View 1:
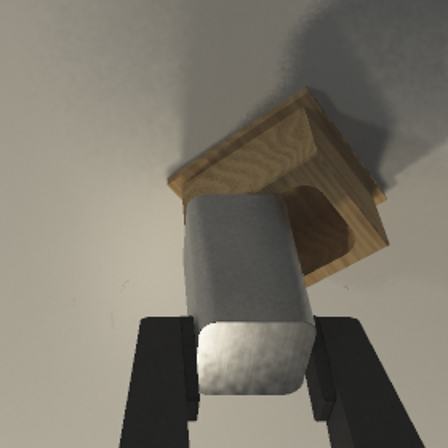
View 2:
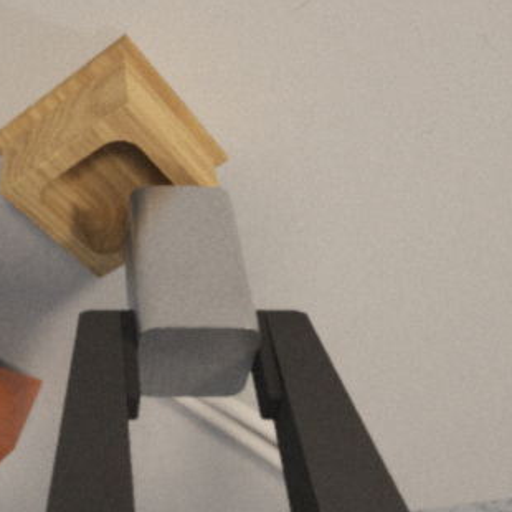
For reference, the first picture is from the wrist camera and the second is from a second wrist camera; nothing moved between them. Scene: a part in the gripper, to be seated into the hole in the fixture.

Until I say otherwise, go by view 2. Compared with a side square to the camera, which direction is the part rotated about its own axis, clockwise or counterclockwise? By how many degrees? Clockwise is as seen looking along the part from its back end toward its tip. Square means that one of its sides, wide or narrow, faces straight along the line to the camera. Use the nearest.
clockwise, 12°
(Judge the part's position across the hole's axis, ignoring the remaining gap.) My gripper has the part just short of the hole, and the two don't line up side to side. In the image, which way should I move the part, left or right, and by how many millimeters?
Left, 10.4 mm
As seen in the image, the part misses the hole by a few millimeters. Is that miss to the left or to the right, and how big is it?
To the right, 10.4 mm
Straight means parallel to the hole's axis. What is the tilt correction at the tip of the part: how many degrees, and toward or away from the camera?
2° away from the camera
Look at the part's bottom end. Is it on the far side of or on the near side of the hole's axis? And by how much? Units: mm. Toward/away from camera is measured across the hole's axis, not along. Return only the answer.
far side, 5.1 mm
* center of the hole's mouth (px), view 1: (288, 239)
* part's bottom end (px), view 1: (232, 233)
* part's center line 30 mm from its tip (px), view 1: (252, 359)
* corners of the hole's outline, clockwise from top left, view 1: (211, 235), (309, 176), (364, 244), (271, 293)
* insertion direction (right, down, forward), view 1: [0.00, -0.74, 0.67]
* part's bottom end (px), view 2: (175, 224)
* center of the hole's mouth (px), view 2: (112, 201)
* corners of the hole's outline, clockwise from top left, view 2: (28, 196), (124, 130), (195, 206), (102, 261)
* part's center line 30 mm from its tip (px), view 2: (194, 363)
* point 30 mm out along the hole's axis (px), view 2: (120, 334)
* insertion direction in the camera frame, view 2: [0.00, -0.74, 0.67]
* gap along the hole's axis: 2.0 mm
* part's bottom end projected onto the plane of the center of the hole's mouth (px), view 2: (174, 216)
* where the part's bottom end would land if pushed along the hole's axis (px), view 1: (231, 225)
